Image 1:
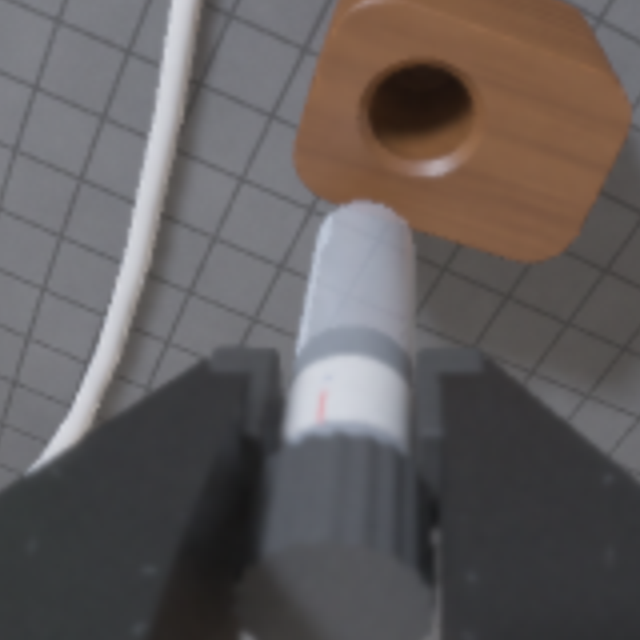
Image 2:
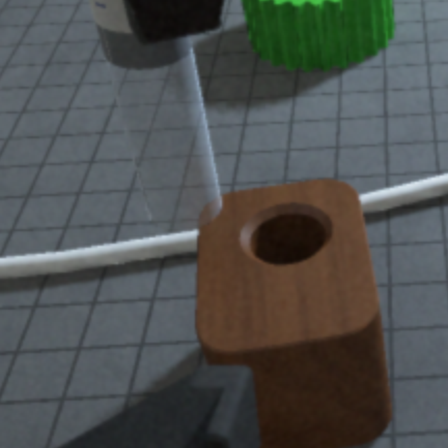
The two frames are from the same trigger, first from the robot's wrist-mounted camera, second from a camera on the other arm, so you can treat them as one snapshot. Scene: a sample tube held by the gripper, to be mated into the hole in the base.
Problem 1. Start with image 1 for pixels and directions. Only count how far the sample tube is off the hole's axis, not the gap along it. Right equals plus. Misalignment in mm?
-7.1 mm
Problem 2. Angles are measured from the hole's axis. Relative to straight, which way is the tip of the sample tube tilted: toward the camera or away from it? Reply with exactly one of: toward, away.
away
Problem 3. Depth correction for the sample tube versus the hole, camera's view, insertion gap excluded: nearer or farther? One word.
nearer
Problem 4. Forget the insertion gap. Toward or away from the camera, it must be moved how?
Toward the camera
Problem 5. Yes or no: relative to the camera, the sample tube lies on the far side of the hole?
Yes
